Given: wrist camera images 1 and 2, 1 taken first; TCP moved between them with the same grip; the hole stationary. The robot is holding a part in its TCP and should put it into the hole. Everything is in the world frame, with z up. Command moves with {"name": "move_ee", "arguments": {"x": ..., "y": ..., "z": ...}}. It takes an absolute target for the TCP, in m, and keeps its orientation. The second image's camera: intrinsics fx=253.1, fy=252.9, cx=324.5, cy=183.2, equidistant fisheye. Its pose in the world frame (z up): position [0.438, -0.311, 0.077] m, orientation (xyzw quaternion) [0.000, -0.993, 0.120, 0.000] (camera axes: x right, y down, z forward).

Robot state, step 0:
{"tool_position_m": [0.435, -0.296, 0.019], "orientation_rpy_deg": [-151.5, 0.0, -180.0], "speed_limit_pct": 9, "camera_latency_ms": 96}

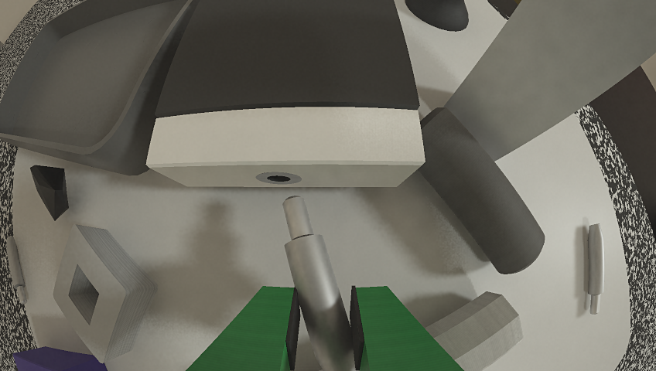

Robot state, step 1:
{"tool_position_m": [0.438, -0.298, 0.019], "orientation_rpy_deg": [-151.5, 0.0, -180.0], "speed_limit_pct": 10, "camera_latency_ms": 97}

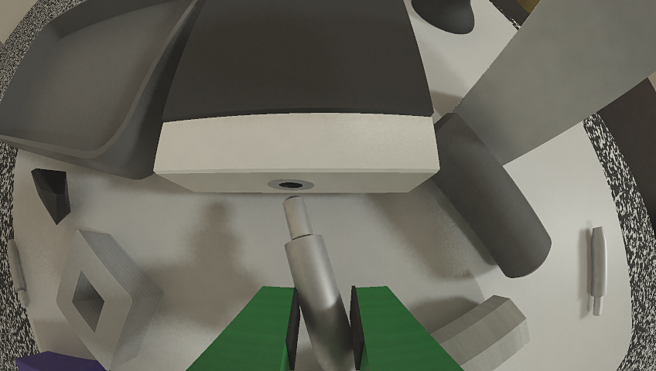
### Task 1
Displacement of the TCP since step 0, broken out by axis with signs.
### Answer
[0.003, -0.002, 0.000]

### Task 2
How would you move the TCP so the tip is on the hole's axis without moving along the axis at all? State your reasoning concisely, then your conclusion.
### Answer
Now at [0.438, -0.298, 0.019]
Move by [0.000, 0.000, 0.002]
x: 0.438 + 0.000 = 0.438
y: -0.298 + 0.000 = -0.298
z: 0.019 + 0.002 = 0.021
So: {"name": "move_ee", "arguments": {"x": 0.438, "y": -0.298, "z": 0.021}}

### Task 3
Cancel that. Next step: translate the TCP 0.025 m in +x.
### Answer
{"name": "move_ee", "arguments": {"x": 0.463, "y": -0.298, "z": 0.019}}

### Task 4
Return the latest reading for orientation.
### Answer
[-151.5, 0.0, -180.0]
